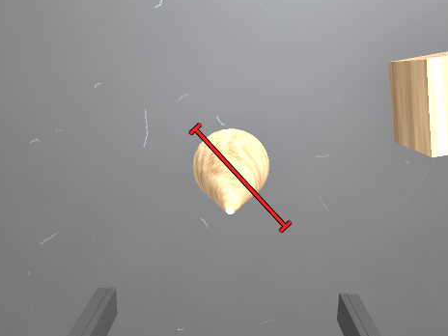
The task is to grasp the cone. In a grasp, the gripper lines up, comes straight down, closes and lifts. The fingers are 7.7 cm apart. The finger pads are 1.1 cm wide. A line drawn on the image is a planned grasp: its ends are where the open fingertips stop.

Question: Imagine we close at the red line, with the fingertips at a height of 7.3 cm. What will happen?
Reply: It slips out as the fingers close.
